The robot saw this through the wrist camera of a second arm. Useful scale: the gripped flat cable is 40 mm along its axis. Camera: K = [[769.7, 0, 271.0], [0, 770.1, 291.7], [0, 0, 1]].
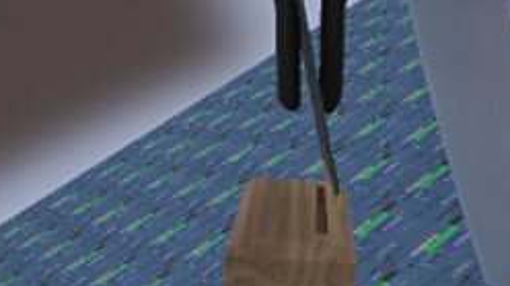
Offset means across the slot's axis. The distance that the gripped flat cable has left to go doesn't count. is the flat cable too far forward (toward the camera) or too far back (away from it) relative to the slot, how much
too far forward, 5.1 mm
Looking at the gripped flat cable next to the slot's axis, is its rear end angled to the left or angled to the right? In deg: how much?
14° left
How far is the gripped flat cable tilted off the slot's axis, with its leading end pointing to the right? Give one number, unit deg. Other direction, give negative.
+14
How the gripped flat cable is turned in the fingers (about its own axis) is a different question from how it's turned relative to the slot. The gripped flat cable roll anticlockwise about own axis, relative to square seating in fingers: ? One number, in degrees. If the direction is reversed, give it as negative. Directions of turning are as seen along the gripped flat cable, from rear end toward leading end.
+15
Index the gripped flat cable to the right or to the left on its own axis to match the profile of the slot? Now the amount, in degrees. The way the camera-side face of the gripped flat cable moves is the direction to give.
4° left
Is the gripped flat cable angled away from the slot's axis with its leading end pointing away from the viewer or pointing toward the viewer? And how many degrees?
2° away
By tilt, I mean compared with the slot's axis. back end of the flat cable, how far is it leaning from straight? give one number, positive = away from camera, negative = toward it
-2°
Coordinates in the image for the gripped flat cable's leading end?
(333, 191)
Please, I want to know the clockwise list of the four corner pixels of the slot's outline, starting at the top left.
(316, 185), (325, 185), (327, 233), (317, 233)
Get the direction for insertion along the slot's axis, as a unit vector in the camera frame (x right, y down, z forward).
[-0.04, 0.91, 0.41]
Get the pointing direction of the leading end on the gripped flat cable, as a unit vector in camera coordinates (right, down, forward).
[0.21, 0.89, 0.40]
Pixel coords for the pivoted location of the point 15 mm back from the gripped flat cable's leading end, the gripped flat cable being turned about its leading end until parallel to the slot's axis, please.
(339, 110)
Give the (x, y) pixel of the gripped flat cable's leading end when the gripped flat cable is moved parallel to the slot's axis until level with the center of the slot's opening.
(331, 215)
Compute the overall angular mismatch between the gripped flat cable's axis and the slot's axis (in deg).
15
